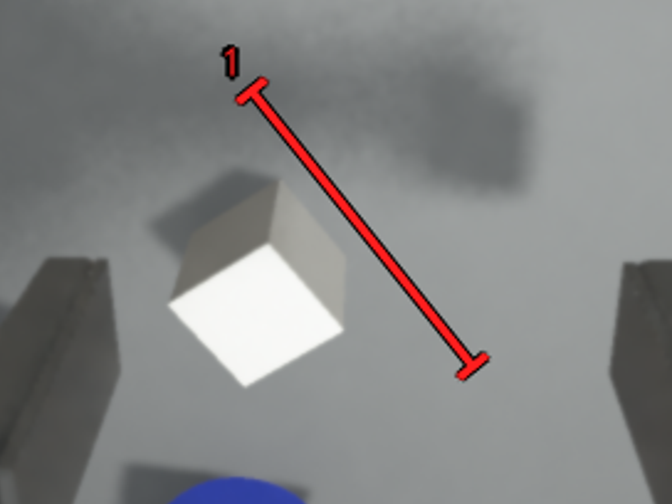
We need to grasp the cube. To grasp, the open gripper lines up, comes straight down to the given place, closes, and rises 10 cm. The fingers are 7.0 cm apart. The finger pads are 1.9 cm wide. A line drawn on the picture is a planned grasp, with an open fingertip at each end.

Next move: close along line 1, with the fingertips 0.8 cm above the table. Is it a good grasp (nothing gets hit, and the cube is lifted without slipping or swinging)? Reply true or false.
false
